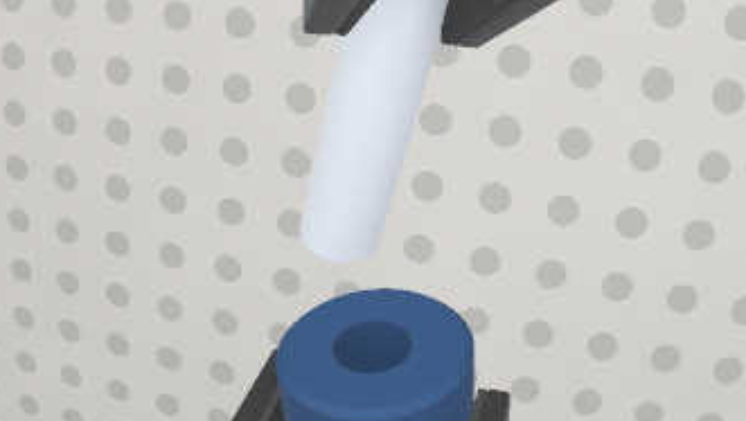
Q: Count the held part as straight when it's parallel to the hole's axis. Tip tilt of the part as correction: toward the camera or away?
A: As correction, the tip should be tilted 13° toward the camera.
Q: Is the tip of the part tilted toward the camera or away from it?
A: away
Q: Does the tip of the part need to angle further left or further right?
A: Further right
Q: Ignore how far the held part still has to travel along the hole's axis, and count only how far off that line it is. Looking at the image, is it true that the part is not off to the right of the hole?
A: Yes
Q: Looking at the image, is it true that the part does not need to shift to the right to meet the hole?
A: No
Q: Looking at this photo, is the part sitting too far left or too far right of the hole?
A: It's sitting too far left.
